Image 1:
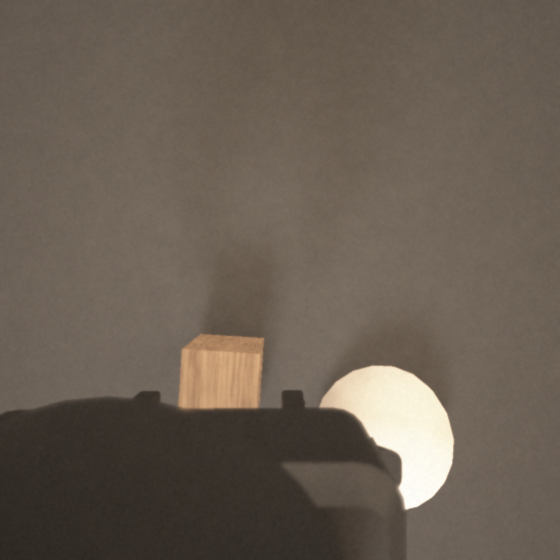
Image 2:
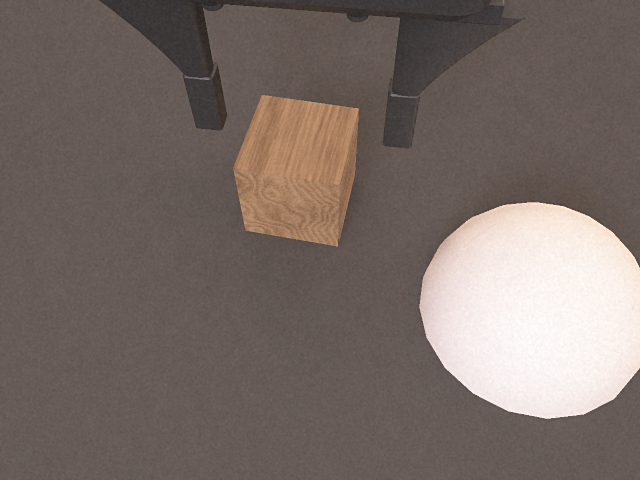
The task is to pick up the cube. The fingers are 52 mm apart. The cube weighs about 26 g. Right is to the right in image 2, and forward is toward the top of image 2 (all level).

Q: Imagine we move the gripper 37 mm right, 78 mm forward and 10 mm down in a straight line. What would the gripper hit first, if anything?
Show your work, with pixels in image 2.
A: Path of the gripper's tip: [303, 130] to [396, 11]
Height above the table: 41 mm to 31 mm
Nothing is in the way.
Answer: Nothing
